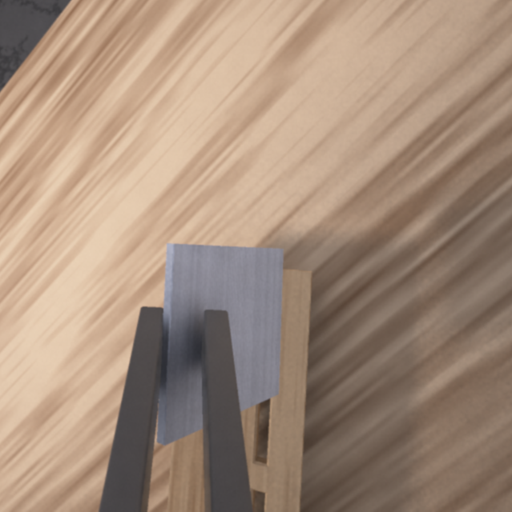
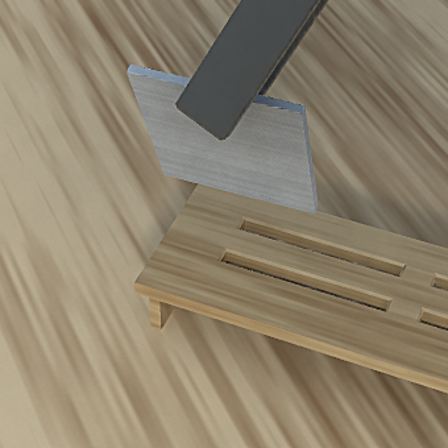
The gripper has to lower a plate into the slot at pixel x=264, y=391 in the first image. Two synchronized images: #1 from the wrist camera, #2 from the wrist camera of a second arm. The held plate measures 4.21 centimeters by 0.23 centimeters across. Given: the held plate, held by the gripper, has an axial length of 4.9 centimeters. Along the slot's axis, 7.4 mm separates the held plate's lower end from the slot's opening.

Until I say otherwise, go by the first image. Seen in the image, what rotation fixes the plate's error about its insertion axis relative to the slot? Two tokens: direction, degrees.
clockwise 2

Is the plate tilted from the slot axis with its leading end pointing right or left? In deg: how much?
right, 20°

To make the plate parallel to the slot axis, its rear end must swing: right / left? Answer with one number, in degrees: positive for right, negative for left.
20

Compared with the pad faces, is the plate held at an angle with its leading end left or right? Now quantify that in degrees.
right, 40°

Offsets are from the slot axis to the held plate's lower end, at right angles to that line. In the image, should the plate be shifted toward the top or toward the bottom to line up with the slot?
Toward the bottom

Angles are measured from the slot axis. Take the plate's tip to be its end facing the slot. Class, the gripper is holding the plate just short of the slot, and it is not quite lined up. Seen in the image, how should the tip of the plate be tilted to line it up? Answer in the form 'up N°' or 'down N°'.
up 2°

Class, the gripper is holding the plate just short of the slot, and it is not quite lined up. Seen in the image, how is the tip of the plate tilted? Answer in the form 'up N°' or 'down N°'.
down 2°
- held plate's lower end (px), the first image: (278, 319)
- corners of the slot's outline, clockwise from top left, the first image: (262, 320), (274, 322), (266, 464), (254, 461)
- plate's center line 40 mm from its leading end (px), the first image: (192, 336)
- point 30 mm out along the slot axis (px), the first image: (243, 429)
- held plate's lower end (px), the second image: (240, 190)
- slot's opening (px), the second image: (320, 246)
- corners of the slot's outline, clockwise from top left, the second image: (244, 218), (403, 265), (399, 275), (239, 227)
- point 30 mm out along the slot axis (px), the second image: (327, 158)
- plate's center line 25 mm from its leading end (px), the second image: (227, 142)
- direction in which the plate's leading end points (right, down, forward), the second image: [0.09, 0.51, 0.85]
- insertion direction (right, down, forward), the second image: [-0.04, 0.77, 0.64]
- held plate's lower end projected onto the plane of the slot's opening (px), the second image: (239, 211)
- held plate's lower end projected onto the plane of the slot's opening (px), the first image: (281, 316)
